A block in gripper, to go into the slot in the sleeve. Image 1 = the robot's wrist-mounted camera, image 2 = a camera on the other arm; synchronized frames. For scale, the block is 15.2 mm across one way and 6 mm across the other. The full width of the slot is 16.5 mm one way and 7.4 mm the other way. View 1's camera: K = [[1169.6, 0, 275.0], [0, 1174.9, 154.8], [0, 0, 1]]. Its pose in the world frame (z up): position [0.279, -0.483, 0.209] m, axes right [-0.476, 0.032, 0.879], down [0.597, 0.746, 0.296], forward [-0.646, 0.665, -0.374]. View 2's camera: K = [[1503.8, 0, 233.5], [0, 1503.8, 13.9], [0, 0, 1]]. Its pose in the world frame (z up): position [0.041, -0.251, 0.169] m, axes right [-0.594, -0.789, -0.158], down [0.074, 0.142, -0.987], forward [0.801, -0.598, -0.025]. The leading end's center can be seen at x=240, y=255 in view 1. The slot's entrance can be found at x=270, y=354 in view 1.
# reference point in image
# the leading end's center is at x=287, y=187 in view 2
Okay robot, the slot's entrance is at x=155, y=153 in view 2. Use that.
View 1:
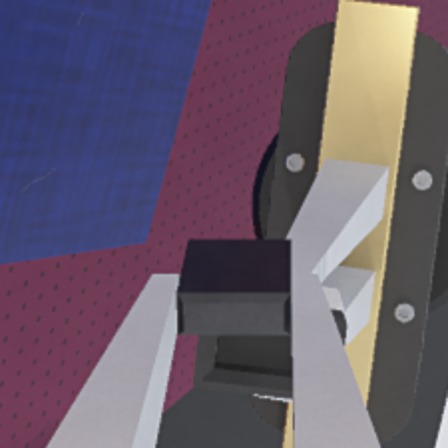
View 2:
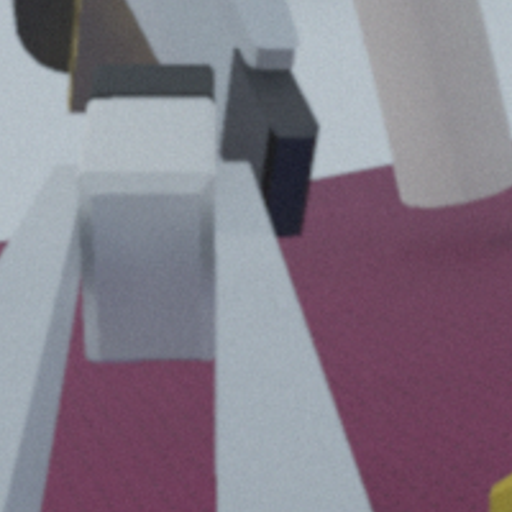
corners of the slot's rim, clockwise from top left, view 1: x=218, y=323, x=326, y=336, x=320, y=384, x=213, y=371
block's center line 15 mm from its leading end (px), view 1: x=236, y=296
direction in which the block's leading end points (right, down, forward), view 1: [0.01, -0.29, 0.96]
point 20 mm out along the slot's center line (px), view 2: x=161, y=70
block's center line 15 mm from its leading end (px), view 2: x=259, y=122
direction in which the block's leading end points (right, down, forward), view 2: [0.21, 0.43, -0.88]
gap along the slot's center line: 2.7 mm
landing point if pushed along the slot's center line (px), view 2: x=289, y=199
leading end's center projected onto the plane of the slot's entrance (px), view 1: x=240, y=252
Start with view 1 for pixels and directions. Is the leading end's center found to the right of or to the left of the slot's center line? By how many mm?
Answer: left, 4.4 mm
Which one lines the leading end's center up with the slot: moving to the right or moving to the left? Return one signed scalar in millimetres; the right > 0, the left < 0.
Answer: 4.4
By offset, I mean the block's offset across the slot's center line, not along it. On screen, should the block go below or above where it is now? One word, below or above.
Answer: below
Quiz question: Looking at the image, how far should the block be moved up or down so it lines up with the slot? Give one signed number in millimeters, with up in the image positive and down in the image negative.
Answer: -15.6 mm
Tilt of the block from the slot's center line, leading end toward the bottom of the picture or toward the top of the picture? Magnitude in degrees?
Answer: up, 11.2°
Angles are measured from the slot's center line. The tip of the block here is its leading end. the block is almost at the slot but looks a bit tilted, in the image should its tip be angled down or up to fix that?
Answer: its tip should be angled down.
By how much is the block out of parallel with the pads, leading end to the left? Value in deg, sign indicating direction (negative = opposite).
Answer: -0.1
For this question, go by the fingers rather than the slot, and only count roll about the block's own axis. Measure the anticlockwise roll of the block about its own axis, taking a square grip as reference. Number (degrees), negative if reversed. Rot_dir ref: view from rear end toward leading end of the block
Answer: 0.0
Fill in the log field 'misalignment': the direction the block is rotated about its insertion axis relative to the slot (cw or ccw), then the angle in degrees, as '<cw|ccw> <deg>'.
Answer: ccw 7.1
